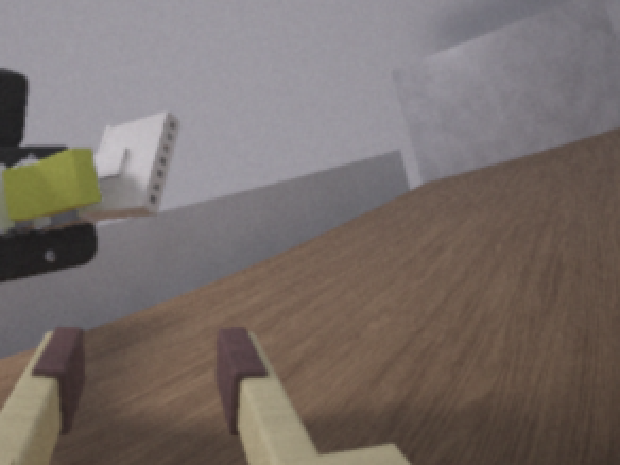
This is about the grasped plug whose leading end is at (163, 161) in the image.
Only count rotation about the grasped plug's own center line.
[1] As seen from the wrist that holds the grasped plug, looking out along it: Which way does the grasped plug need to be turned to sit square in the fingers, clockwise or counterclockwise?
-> clockwise
